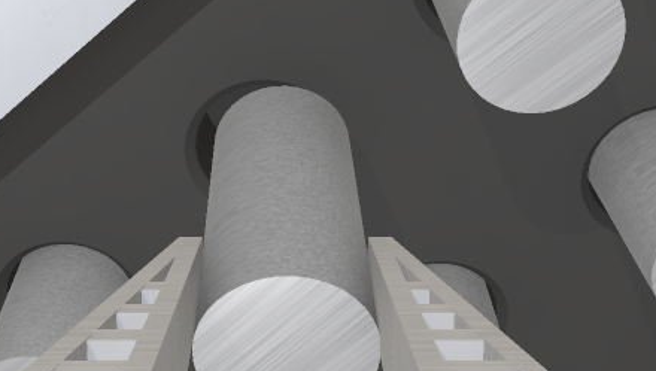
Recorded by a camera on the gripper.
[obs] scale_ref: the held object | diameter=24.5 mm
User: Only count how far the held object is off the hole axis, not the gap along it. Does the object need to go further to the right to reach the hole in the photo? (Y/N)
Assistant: N

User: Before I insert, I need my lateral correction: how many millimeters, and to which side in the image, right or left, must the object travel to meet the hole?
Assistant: 3.3 mm, left

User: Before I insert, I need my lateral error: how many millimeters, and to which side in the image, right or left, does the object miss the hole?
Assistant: 3.3 mm, right

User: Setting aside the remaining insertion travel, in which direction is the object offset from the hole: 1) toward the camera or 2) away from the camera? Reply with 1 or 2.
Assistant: 1

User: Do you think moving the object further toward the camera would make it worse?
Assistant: Yes

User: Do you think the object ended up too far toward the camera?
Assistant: Yes
